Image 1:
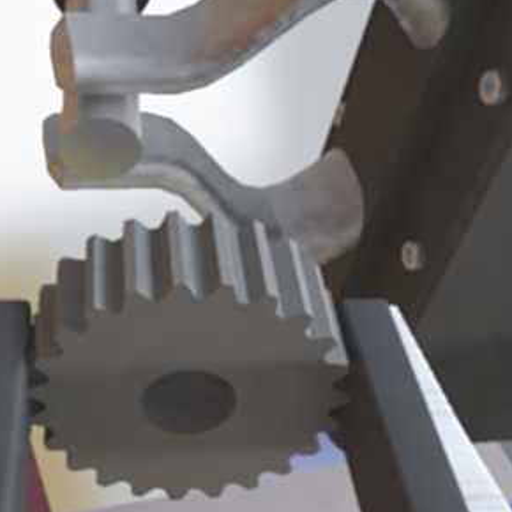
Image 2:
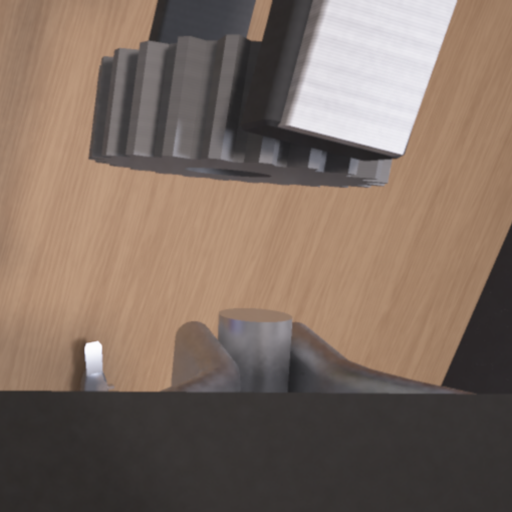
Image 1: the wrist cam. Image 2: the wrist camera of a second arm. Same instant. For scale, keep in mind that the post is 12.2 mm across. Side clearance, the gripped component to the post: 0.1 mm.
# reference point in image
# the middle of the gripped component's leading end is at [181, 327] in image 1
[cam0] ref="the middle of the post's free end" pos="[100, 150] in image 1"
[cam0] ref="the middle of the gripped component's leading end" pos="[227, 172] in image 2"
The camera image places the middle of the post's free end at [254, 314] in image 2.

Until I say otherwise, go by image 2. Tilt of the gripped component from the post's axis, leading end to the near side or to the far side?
Near side
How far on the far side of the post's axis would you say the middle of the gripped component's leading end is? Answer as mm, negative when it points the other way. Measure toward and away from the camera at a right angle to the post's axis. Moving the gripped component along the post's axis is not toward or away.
-15.3
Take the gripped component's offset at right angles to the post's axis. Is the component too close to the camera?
Yes.
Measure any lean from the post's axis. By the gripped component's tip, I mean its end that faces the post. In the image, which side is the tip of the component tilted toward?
Left
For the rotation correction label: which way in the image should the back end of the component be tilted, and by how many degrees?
Left, 6°
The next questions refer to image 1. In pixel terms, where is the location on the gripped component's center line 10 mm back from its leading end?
[186, 381]
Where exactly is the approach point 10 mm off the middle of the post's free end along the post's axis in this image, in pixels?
[100, 196]
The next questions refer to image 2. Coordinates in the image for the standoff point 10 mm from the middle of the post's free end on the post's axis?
[257, 258]
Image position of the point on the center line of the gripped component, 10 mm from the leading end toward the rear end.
[238, 103]
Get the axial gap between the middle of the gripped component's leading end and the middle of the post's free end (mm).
24.3 mm
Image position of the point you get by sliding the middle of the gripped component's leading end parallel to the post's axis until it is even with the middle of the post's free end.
[219, 331]
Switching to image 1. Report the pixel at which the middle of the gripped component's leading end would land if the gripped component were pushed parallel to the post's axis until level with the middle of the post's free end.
[173, 206]
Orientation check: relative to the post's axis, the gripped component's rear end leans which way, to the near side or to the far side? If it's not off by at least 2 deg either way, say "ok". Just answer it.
Near side
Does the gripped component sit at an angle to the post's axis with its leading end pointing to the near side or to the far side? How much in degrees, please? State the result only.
Far side, 6 deg
